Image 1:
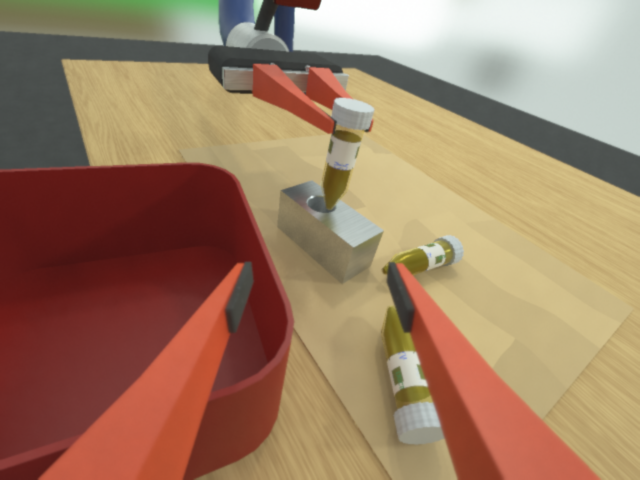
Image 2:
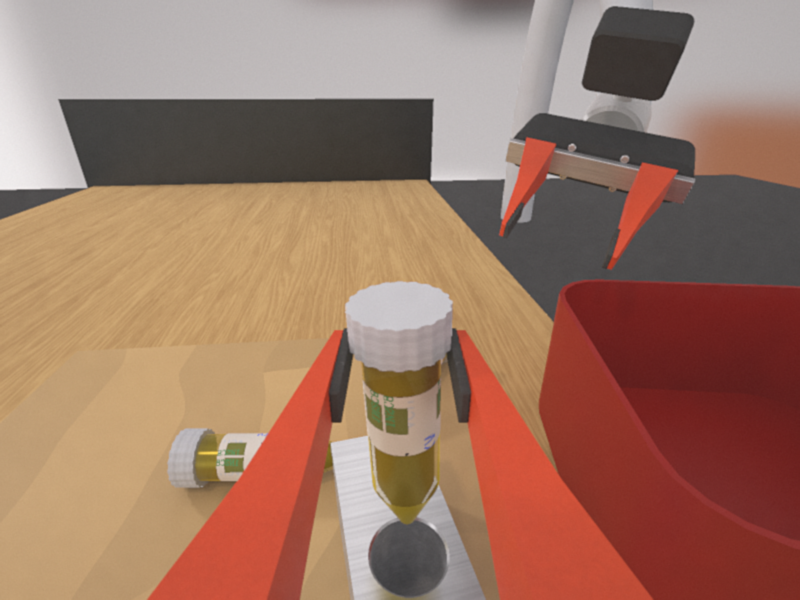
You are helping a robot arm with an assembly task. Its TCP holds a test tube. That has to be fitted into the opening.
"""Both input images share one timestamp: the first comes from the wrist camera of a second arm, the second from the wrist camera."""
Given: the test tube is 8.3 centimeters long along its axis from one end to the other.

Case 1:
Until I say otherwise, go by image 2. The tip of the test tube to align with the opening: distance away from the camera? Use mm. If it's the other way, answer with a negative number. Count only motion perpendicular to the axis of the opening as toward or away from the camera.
-10.7
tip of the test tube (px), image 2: [407, 516]

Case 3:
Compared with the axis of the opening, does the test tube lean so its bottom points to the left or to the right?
right
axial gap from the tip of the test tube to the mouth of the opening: 3.0 mm
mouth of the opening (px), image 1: [321, 203]
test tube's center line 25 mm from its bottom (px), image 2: [405, 465]
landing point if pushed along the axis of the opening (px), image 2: [407, 522]
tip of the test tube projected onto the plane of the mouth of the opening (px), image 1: [328, 210]
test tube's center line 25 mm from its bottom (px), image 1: [335, 181]
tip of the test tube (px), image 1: [328, 207]

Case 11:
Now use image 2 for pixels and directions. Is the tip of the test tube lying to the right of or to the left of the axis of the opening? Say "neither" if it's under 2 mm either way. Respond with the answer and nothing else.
neither
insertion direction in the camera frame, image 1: [-0.16, 0.75, 0.64]

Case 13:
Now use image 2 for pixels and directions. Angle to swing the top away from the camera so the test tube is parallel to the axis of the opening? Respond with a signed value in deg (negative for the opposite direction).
0
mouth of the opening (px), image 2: [408, 553]
